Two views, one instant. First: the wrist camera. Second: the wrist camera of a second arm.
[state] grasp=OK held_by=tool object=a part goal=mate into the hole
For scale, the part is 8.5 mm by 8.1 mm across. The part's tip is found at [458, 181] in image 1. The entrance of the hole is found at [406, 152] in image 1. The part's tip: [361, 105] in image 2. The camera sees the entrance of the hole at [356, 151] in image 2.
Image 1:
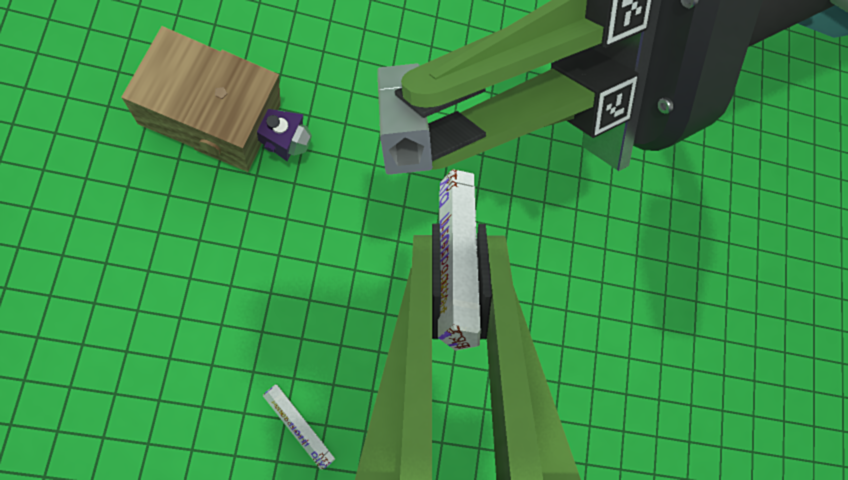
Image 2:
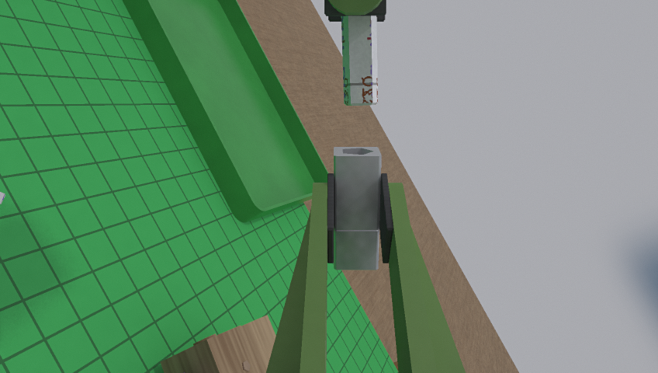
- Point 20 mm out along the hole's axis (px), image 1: [411, 204]
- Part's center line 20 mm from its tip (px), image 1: [459, 242]
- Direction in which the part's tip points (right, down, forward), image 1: [0.02, -0.74, 0.68]
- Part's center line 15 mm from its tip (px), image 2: [359, 41]
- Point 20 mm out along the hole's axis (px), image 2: [357, 77]
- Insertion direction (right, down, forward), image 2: [0.00, 0.96, 0.29]
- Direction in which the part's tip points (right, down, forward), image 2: [0.04, 0.98, 0.19]
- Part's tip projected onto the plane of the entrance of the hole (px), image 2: [360, 160]
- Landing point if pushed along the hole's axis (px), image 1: [452, 146]

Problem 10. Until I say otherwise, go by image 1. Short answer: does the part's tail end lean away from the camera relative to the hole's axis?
Yes

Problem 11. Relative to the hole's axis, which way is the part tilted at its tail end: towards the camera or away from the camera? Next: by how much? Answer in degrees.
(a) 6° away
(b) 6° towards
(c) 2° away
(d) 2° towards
c

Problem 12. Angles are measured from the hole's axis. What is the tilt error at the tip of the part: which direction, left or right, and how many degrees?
Right, 6°

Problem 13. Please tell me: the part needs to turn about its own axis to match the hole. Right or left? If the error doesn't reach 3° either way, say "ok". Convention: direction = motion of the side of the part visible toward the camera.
Right

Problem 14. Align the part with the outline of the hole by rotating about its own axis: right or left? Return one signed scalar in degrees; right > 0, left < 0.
17
